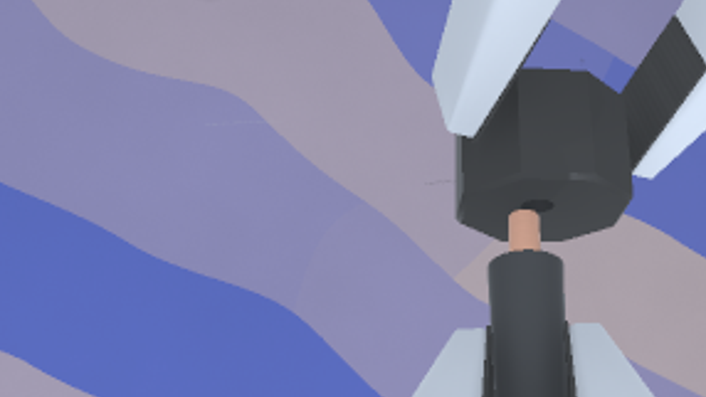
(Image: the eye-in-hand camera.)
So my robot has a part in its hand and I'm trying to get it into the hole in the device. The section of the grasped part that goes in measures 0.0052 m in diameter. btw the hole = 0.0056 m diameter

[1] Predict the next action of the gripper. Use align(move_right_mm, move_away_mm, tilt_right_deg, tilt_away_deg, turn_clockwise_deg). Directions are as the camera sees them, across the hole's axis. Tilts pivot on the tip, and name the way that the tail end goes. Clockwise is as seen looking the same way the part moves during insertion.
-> align(2.4, 0.0, 0, 8, 0)

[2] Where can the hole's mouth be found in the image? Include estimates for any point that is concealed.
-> [537, 206]

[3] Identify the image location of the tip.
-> [523, 217]

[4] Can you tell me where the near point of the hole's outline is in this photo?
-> [537, 199]

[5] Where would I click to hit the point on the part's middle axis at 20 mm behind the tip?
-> [528, 328]

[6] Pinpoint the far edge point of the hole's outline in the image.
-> [537, 212]

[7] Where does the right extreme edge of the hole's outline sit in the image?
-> [554, 205]

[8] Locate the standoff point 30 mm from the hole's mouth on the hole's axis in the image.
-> [546, 385]

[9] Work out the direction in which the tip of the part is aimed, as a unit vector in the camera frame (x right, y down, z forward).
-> [-0.04, -0.83, 0.56]

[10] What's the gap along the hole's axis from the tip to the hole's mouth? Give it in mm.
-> 1.9 mm

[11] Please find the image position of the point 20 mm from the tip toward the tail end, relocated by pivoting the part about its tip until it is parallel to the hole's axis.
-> [528, 334]

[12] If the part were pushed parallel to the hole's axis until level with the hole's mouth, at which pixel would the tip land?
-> [523, 206]
